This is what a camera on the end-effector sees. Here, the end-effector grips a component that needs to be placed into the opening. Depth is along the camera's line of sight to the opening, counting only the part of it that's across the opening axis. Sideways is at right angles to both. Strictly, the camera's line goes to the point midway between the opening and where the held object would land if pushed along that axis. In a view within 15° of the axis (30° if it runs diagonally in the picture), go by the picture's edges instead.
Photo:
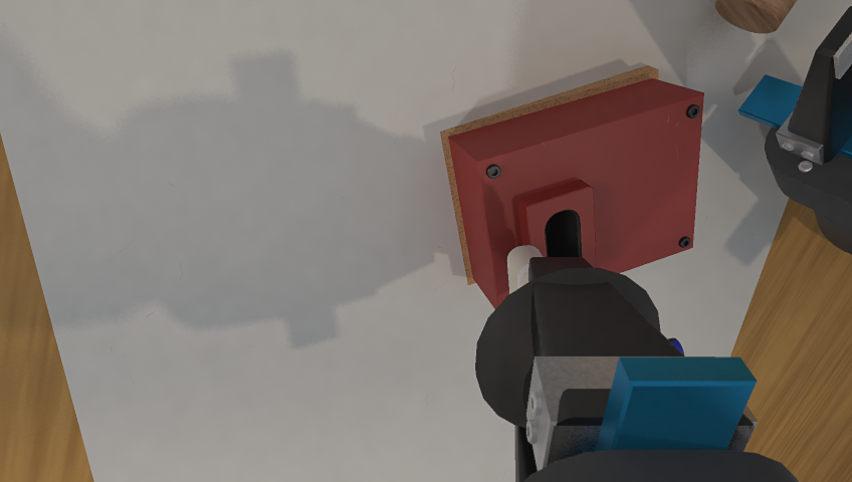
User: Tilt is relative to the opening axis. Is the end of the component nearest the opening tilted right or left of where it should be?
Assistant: right
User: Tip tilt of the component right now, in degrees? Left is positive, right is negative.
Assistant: -4.9°
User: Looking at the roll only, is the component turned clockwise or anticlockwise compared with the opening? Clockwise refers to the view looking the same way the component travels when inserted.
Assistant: Clockwise
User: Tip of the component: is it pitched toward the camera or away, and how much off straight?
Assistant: Away, 9.7°
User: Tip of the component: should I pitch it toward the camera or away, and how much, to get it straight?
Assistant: Toward, 9.7°
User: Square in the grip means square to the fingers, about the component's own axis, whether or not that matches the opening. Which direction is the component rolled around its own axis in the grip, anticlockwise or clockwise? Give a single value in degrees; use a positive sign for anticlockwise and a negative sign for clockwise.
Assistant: 6.8
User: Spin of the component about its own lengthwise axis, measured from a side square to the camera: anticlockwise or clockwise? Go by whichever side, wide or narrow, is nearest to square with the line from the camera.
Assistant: Clockwise
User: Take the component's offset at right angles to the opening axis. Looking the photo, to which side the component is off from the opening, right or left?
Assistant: Left
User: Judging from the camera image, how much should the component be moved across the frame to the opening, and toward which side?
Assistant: 19.1 mm toward the right
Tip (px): (524, 279)
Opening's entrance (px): (564, 247)
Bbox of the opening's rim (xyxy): [547, 212, 580, 281]
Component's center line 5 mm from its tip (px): (527, 286)
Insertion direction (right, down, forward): [-0.28, -0.44, 0.85]
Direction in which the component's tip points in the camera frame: [-0.11, -0.40, 0.91]
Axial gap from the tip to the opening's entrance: 3.8 mm
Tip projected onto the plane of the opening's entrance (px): (519, 274)
